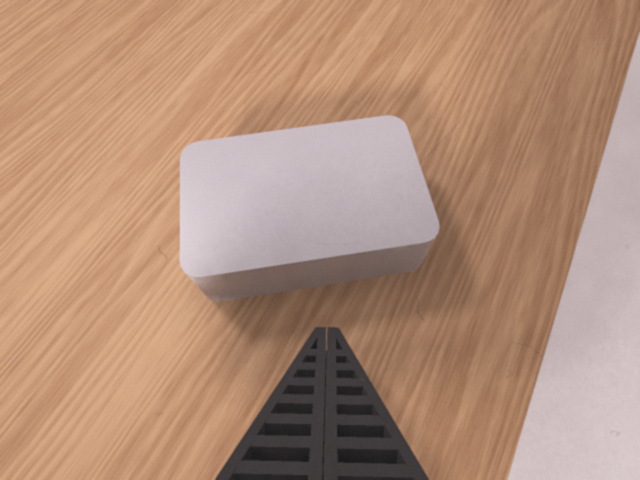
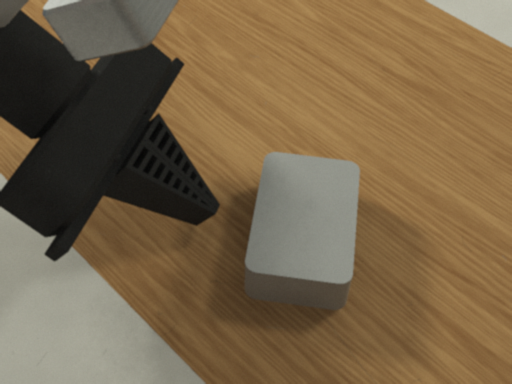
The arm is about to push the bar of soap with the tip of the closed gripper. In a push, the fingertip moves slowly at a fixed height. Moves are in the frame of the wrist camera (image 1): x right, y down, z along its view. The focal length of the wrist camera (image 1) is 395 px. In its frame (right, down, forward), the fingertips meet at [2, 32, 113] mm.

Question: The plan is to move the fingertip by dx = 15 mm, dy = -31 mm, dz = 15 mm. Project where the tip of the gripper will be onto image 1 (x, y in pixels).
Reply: [370, 243]

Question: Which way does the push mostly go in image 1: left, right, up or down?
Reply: up

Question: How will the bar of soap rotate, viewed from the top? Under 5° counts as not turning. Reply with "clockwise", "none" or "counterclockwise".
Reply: counterclockwise
